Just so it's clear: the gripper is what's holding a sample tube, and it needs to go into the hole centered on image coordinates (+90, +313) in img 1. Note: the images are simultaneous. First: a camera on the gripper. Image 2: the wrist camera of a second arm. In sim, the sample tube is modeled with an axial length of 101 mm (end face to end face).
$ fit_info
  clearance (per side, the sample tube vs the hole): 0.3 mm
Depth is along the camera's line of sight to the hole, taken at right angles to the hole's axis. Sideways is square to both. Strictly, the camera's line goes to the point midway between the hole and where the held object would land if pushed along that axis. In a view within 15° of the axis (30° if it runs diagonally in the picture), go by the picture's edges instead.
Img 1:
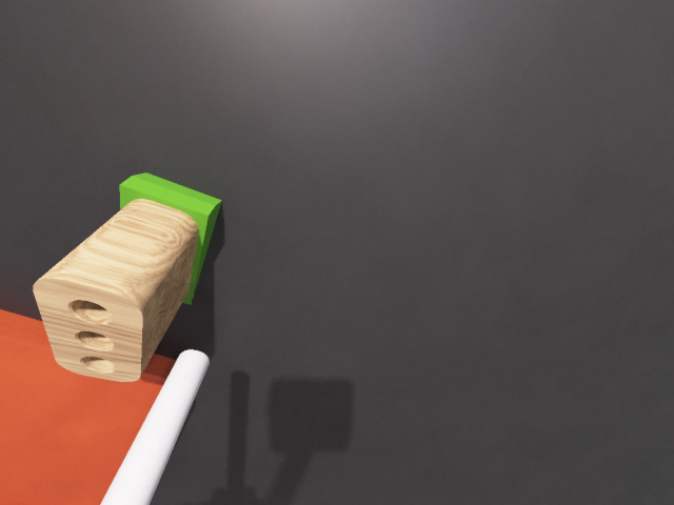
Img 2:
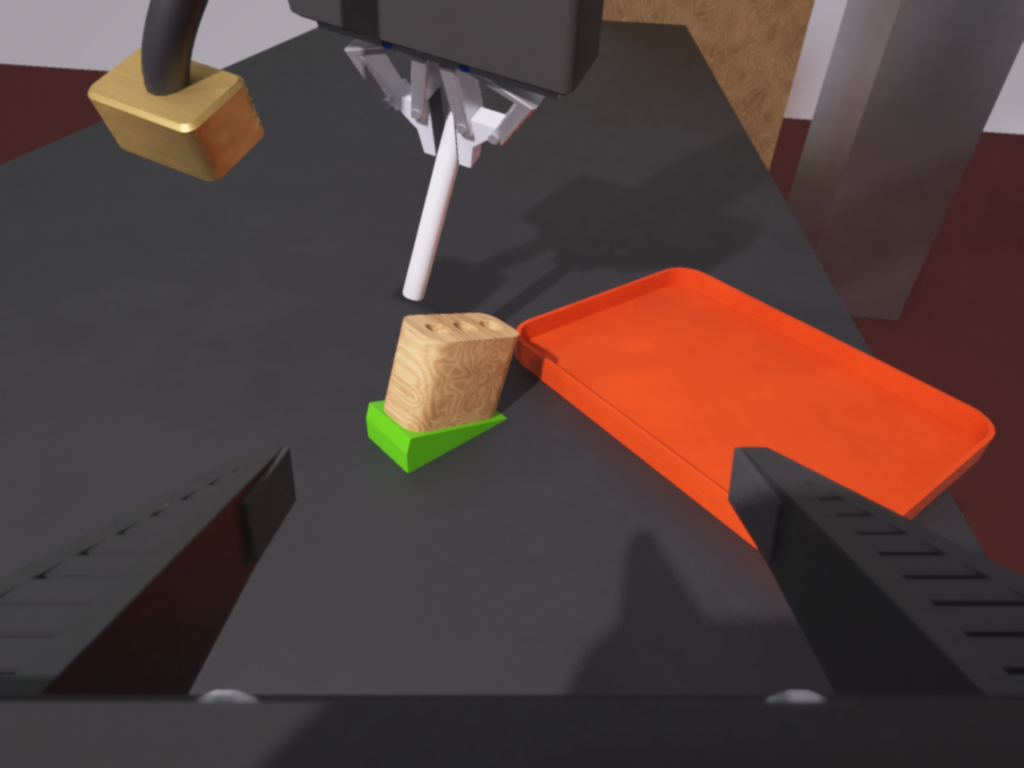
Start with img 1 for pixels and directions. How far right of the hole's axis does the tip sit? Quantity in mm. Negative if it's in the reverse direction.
35.2
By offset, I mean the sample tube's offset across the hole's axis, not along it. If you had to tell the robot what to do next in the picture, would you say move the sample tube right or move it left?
I'd say move it left.
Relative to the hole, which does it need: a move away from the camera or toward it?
toward
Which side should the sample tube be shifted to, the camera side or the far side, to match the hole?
The camera side, 1.5 mm.
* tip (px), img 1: (195, 357)
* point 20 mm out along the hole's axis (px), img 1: (37, 373)
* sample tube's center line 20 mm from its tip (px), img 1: (167, 416)
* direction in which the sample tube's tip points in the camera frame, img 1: [0.04, -0.62, 0.79]
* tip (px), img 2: (412, 296)
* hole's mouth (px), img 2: (437, 328)
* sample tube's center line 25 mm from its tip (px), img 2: (424, 249)
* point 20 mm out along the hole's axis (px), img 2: (447, 287)
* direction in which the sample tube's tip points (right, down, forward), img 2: [-0.30, 0.86, 0.41]
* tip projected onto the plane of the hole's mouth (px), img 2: (412, 299)
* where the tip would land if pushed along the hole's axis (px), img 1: (197, 353)
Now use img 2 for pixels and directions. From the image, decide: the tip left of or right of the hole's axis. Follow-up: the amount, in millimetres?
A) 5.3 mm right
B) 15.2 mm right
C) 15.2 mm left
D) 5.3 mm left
C
